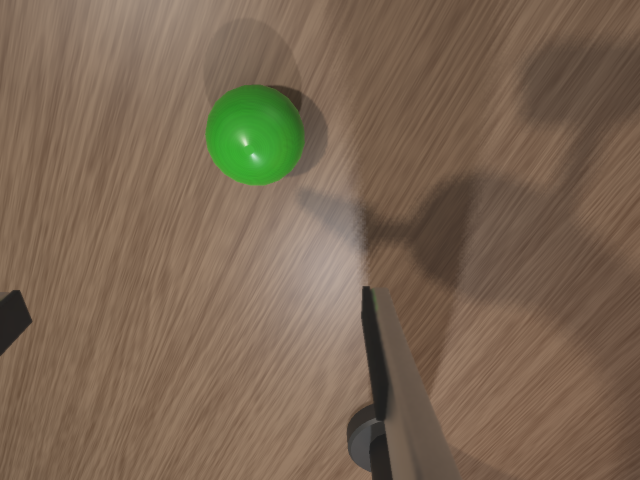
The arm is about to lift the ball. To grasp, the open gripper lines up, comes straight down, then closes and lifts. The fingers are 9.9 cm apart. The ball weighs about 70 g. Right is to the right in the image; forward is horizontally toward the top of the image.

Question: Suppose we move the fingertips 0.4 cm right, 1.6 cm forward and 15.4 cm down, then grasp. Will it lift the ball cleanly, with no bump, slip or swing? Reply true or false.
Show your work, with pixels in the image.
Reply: Open fingertips: (179, 128) and (345, 126)
Their height above the table: 3.8 cm
Way in: clear.
The fingers overlap it by 2.3 cm from their tips.
Width at the pads: 5.7 cm
Once gripped, the pads press on it about 10° from head-on.
Weight: about 70 g
Center of mass: (255, 136), 0.7 cm horizontally from the middle of where it's gripped
The pads can hold that.
Answer: true
